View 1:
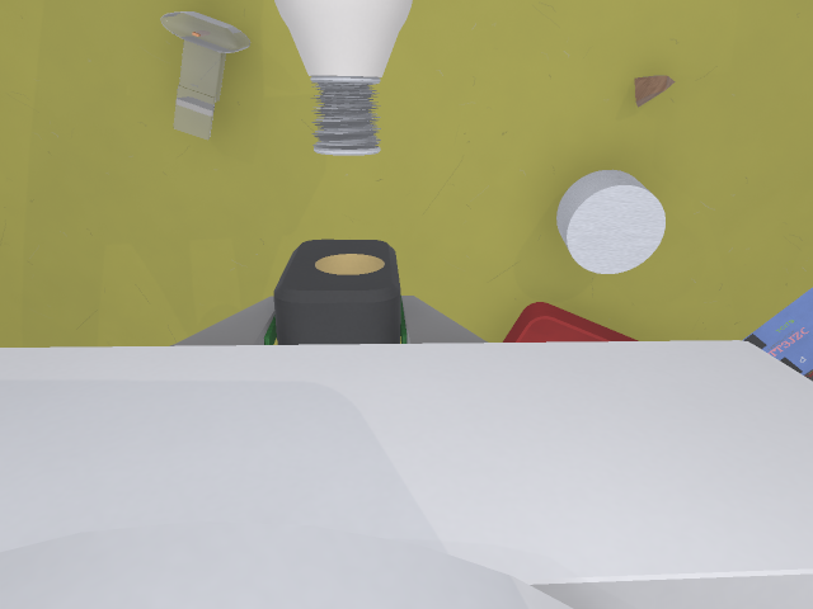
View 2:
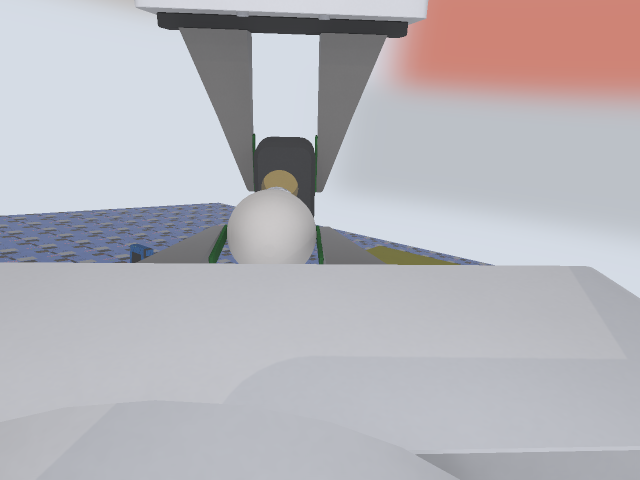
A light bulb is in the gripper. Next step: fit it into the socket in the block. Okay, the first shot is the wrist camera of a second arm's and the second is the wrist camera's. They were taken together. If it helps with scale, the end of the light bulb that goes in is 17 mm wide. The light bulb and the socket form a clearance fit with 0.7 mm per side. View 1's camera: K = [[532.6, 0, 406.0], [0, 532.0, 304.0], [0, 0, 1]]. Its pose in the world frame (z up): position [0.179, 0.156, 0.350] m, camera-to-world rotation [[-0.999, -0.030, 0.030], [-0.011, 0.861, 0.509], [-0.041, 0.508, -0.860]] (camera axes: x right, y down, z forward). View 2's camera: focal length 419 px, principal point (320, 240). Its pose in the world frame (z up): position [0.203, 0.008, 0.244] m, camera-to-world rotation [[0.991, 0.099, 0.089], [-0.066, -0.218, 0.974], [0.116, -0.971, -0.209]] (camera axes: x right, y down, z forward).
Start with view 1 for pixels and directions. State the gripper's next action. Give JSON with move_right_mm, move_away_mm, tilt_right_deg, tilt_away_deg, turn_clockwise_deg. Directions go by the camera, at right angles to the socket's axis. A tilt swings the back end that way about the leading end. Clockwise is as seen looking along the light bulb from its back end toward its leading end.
{"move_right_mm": 0.0, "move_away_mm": 0.0, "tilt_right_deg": 0, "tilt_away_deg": 0, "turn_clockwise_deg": 0}
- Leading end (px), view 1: (347, 151)
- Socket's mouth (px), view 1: (349, 263)
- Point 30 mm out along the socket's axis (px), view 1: (347, 146)
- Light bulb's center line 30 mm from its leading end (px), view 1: (344, 14)
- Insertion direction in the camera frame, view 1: [-0.02, 0.93, 0.37]
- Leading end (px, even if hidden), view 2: (277, 204)
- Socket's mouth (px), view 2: (279, 188)
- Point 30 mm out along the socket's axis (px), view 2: (276, 205)
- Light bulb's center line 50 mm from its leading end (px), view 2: (269, 248)
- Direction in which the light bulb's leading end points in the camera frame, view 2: [-0.05, -0.36, 0.93]
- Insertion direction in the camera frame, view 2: [-0.05, -0.36, 0.93]
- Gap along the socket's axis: 28.8 mm
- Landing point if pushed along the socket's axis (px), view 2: (279, 188)
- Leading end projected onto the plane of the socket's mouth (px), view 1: (349, 263)
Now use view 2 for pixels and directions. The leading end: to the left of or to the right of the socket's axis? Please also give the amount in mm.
0.0 mm
